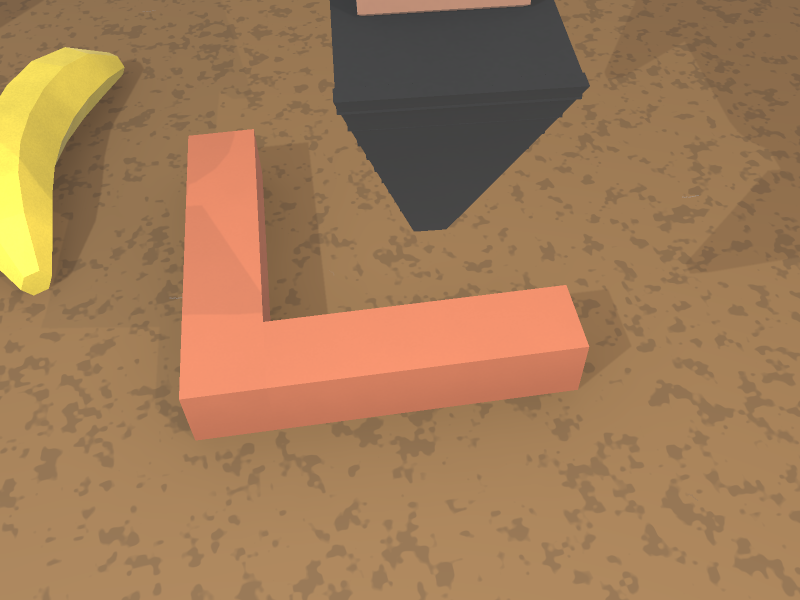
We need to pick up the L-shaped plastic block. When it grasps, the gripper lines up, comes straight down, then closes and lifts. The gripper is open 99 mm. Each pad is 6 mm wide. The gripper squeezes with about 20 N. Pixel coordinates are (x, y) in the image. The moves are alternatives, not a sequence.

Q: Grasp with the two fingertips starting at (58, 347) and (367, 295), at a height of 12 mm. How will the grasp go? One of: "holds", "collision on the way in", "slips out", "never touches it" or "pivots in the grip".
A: holds

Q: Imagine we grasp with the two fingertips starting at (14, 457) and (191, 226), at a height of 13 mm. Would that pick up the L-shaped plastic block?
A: No

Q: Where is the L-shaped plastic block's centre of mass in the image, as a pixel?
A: (309, 304)

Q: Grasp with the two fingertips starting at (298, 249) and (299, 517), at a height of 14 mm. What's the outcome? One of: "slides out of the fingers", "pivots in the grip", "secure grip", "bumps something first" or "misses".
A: secure grip

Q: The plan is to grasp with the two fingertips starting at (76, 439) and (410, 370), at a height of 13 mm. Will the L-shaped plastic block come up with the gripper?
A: No.
